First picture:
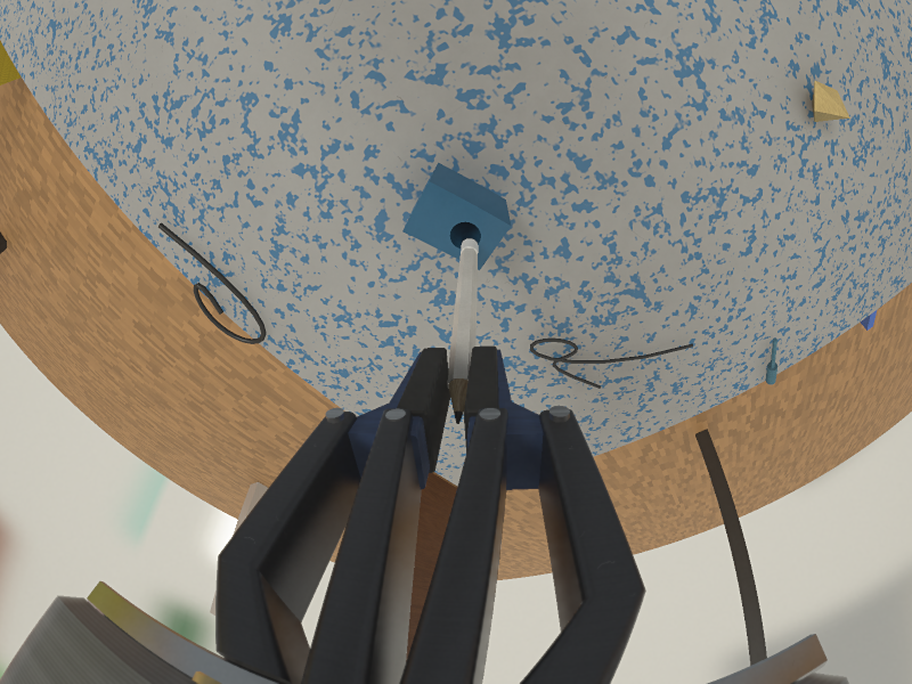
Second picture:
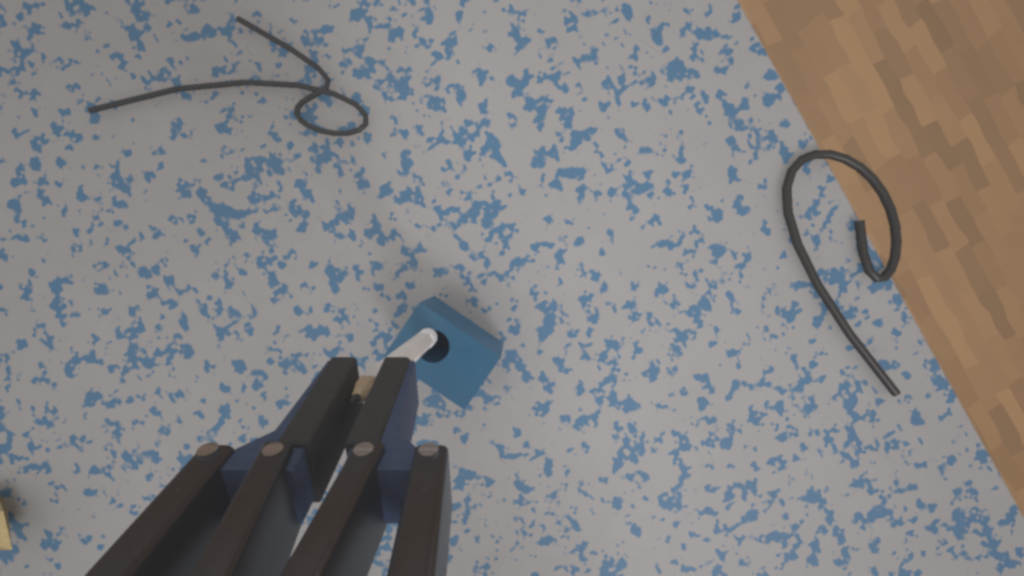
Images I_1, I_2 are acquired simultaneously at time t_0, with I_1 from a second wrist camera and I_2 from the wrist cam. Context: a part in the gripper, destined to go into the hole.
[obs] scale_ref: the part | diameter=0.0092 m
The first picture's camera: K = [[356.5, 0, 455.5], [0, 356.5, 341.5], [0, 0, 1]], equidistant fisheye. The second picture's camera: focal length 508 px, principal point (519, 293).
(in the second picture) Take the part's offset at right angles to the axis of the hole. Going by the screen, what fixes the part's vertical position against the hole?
Bring it lower
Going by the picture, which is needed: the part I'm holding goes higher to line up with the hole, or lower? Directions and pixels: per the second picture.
lower
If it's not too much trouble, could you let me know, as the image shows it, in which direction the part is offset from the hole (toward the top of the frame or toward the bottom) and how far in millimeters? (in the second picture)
Toward the top of the frame, 5.1 mm
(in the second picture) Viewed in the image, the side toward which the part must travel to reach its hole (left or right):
Right
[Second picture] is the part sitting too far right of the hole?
no
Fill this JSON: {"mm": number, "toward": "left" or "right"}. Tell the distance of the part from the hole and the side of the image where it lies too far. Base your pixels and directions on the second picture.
{"mm": 2.0, "toward": "left"}
